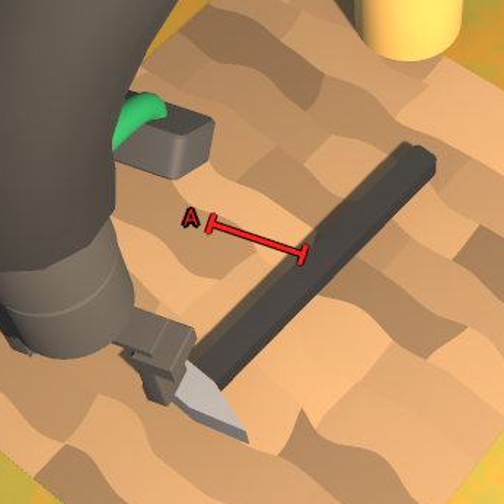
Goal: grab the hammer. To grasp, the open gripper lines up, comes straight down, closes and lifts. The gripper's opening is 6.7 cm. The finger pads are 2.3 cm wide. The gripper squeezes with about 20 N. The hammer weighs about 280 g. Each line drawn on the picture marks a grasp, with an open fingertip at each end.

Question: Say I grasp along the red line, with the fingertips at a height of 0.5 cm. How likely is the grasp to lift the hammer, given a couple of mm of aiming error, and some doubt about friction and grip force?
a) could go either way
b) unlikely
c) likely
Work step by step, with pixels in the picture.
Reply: Open fingertips: (211, 223) and (302, 254)
Way in: a finger hits the hammer at (298, 260).
Answer: b
